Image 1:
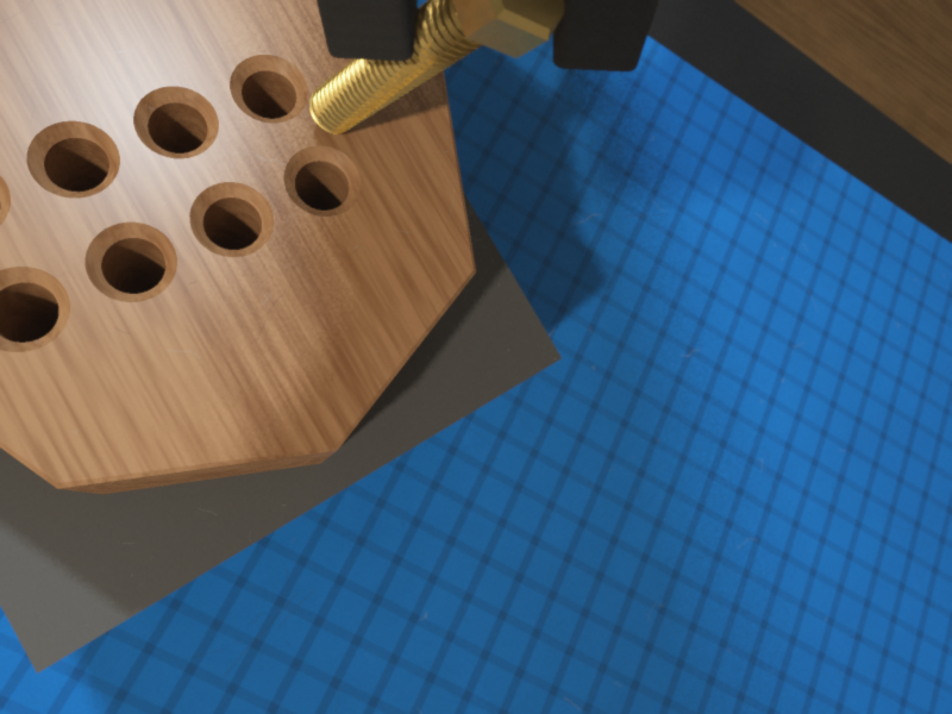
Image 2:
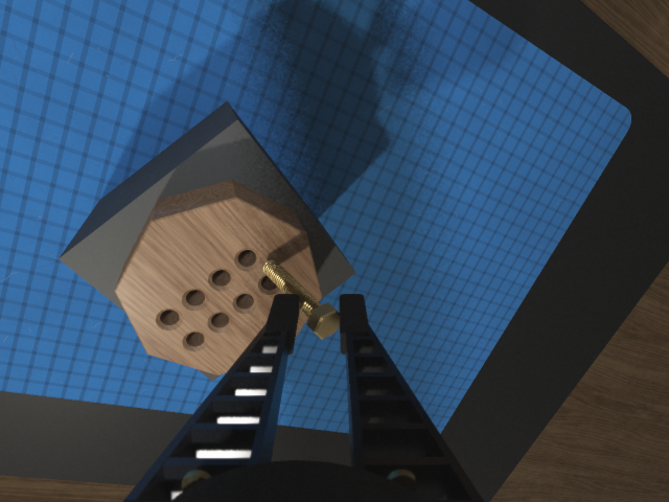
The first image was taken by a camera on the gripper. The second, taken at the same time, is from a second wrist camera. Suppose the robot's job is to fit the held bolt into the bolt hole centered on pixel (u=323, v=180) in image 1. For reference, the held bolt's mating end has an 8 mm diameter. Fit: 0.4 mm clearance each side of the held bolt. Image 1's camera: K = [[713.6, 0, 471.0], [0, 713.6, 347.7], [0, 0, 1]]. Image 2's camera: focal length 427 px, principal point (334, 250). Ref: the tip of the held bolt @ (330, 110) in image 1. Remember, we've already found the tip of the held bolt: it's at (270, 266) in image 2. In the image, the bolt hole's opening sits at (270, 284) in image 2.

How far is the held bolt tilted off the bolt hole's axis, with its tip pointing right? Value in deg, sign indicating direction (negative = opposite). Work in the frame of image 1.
-21
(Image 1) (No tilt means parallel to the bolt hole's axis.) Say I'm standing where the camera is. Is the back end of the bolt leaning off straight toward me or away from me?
Toward
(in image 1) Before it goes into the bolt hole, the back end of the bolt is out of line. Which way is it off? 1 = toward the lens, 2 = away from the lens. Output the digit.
1
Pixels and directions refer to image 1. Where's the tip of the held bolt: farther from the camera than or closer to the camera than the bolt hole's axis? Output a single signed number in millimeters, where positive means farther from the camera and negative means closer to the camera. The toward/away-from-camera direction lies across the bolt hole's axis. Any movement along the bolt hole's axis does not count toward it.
11.0
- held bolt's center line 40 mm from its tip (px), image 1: (478, 6)
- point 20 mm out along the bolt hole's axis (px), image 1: (336, 116)
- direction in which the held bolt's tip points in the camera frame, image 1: [-0.59, 0.03, 0.81]
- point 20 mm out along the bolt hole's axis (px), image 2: (276, 304)
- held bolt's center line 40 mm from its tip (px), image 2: (317, 313)
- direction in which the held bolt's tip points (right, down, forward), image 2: [-0.59, -0.45, 0.67]
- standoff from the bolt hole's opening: 3.0 mm
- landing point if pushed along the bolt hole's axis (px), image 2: (269, 264)
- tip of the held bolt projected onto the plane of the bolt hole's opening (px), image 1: (329, 119)
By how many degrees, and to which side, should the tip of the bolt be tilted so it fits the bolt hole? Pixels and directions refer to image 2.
18° to the right
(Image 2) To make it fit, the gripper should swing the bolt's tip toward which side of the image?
Right
